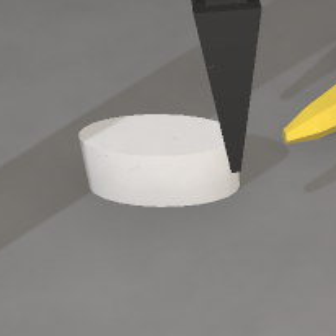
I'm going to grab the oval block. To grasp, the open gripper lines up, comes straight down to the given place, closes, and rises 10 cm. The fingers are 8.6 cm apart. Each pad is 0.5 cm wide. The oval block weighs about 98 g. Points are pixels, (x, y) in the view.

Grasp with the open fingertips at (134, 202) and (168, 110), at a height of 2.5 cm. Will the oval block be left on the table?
No
